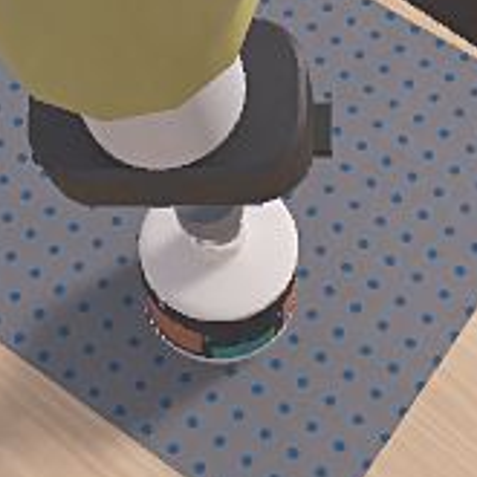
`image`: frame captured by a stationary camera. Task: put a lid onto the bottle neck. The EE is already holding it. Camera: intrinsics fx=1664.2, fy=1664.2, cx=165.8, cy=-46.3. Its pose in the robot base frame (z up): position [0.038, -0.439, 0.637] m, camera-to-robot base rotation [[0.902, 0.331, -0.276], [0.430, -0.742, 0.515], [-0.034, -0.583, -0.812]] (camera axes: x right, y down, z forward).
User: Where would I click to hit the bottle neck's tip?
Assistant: [218, 225]
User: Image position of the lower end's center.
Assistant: [210, 208]
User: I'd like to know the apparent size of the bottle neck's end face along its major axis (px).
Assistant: 53 px
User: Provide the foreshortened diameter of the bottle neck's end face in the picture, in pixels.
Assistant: 48 px
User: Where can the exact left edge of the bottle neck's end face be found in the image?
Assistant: [191, 225]
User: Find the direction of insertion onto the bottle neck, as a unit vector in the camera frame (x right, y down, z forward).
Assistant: [0.03, 0.58, 0.81]
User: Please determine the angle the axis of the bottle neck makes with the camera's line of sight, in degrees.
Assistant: 26.4°
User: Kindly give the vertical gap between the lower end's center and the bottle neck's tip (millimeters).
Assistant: 9 mm
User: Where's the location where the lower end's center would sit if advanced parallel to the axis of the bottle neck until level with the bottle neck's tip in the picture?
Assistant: [210, 219]
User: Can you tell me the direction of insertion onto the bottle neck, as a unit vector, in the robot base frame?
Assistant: [0.00, 0.00, -1.00]
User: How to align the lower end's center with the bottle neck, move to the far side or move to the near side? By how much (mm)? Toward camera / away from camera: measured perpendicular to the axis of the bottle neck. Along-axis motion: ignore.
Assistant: Near side, 2 mm
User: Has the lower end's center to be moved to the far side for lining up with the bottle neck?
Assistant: No
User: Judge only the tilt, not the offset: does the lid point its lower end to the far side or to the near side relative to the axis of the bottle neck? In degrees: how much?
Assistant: Far side, 0.1°
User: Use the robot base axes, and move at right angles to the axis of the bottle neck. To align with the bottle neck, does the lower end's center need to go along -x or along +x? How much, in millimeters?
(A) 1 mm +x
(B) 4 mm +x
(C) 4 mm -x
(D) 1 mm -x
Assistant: B
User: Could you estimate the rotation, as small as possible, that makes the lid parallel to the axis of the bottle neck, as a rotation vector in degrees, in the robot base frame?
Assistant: [-3, 7, 0]
